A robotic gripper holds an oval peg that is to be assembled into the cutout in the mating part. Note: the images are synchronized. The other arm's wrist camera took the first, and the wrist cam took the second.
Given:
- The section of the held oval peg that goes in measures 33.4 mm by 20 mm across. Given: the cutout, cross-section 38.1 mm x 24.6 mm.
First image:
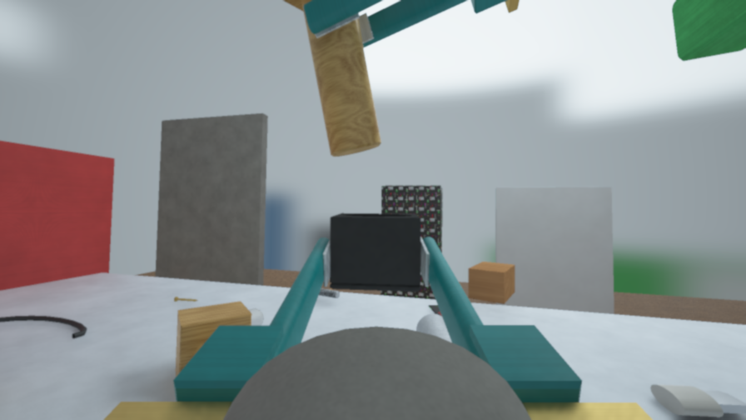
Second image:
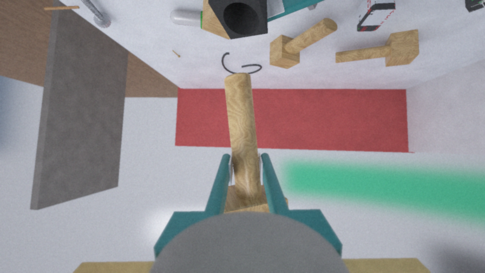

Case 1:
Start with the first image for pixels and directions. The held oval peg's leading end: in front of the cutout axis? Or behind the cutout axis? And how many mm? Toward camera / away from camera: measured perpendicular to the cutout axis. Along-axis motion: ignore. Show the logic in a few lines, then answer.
The first image: tip at (355, 151), cutout at (377, 215)
The second image: tip at (236, 76), cutout at (241, 20)
Let g be the gap along the axis, d the offset away from the first image's camera, and s the offset to the right in the first image
s ≈ -12.3 mm
In the first image it looks 36.6 mm out along the axis: 1.0 g + 0.06 d = 36.6
In the second image it looks -4.7 mm across the axis (right is positive): -0.94 d - 0.34 s = -4.7
Solving: g = 36.0 mm, d = 9.4 mm
Answer: Behind, 9.4 mm
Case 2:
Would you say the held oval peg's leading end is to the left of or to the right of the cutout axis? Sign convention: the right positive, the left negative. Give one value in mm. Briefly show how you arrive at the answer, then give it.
Tip at (355, 151), cutout at (377, 215)
Gap along the axis ≈ 36.1 mm
Pushed straight in, it lands at (355, 214)
Its miss has a component of 21.9 px to the left
Scale that way ≈ 1.78 px/mm
Offset = 21.9 / 1.78 = 12.3 mm
Answer: -12.3
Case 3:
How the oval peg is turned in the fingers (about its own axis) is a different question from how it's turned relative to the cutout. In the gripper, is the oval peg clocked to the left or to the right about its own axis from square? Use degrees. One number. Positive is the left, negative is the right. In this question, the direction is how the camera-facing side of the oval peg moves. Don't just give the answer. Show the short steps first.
Across its tip, its midline runs from (335, 156) to (377, 145)
Square in the fingers, that would run from (332, 156) to (380, 145)
So it's rolled about 14° to the left
Answer: 14
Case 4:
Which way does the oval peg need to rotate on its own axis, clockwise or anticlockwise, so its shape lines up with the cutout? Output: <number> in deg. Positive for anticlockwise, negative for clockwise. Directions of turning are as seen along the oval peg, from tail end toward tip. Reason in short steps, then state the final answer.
Across its tip, its midline runs from (335, 156) to (377, 145)
Matched to the cutout, that would run from (330, 156) to (381, 146)
So it's rolled about 28° clockwise
Answer: 28
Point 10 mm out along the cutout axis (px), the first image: (377, 196)
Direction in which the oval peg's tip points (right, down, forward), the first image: [0.18, 0.98, 0.02]
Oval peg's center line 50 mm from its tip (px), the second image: (243, 140)
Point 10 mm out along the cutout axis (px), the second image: (242, 33)
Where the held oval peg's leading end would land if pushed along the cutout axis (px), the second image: (236, 32)
